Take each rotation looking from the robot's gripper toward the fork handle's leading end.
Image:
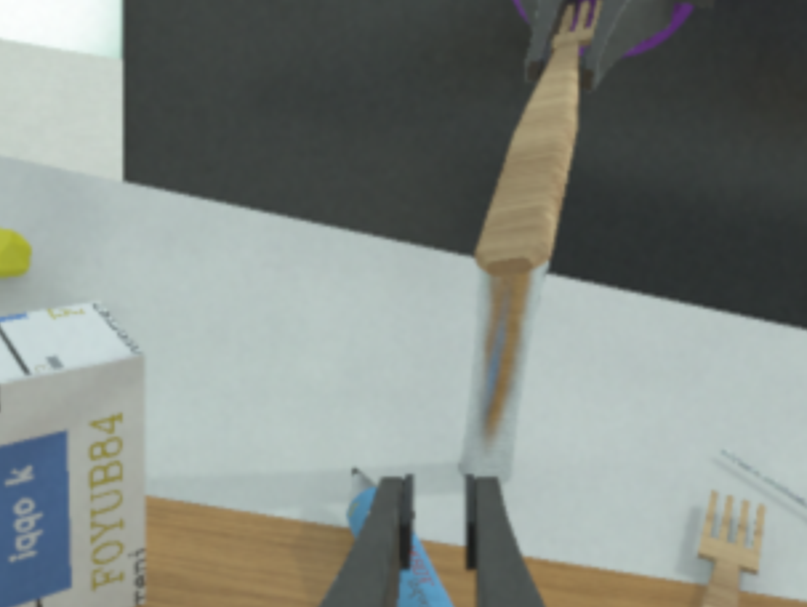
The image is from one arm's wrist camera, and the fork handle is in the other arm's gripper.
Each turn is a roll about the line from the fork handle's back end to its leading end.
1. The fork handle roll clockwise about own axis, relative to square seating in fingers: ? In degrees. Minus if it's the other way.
+20
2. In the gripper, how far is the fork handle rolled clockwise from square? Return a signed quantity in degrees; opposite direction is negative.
+20
